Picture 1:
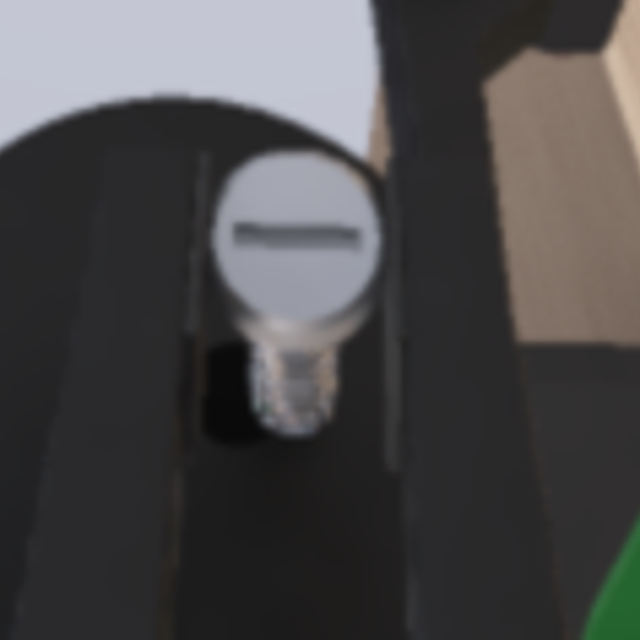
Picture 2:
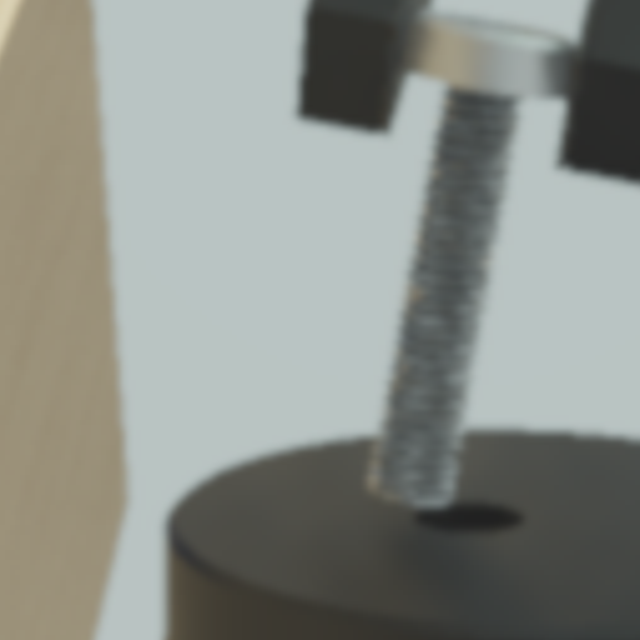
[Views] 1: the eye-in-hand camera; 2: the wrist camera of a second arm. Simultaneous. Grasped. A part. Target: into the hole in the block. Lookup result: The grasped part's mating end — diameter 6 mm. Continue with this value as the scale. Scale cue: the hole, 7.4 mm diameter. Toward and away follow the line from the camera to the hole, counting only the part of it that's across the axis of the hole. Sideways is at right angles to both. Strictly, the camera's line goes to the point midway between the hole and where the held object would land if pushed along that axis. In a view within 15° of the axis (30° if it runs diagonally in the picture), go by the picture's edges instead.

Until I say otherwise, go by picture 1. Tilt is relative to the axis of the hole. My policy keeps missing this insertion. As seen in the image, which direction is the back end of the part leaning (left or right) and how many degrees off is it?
Left, 8 degrees

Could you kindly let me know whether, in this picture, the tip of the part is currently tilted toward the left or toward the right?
The tip is tilted toward the right.

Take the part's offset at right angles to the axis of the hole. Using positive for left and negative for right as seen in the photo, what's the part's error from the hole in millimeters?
-3.7 mm

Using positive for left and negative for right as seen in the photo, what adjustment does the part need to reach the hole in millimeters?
+3.7 mm

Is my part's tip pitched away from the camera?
Yes.

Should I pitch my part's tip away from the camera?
No.
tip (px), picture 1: (294, 393)
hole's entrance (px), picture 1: (235, 394)
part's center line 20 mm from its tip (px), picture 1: (295, 302)
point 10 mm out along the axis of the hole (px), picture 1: (256, 350)
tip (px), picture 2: (408, 493)
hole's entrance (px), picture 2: (468, 517)
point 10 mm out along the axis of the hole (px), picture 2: (471, 372)
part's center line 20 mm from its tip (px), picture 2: (461, 206)
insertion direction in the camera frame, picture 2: [-0.02, 1.00, 0.06]
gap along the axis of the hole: 1.5 mm
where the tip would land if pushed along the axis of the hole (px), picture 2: (408, 514)
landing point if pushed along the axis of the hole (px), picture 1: (290, 399)

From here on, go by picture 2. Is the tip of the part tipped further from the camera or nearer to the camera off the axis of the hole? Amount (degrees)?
0°

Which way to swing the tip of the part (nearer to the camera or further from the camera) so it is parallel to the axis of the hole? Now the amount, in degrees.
0°
